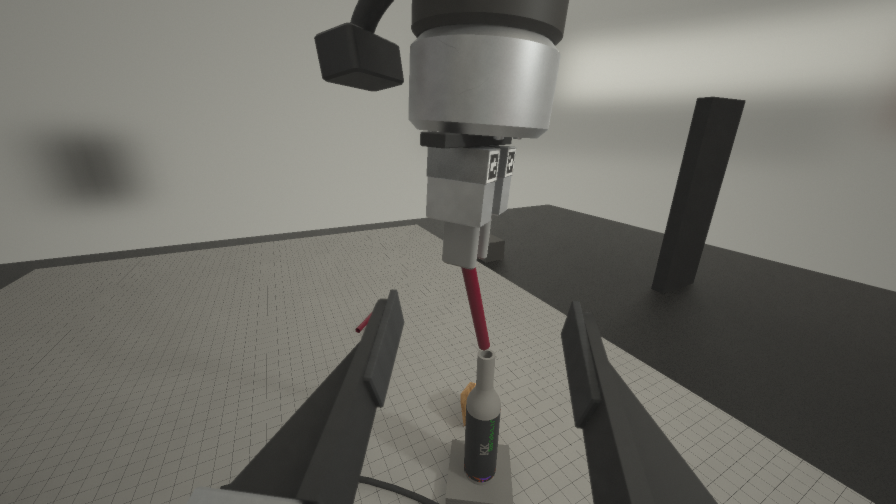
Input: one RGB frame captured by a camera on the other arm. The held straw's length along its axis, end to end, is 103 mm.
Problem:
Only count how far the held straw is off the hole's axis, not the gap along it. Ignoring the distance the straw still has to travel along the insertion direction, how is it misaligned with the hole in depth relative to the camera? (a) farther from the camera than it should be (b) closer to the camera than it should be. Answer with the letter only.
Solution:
b

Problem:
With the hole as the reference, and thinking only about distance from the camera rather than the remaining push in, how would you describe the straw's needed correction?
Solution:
Further from the camera

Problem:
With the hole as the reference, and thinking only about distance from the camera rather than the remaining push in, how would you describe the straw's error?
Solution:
Closer to the camera than the target

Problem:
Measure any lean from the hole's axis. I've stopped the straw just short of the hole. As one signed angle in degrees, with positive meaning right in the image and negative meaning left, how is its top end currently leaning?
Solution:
-9°

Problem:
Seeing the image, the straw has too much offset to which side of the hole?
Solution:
The left

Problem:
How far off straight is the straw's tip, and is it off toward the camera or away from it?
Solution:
19°, away from the camera
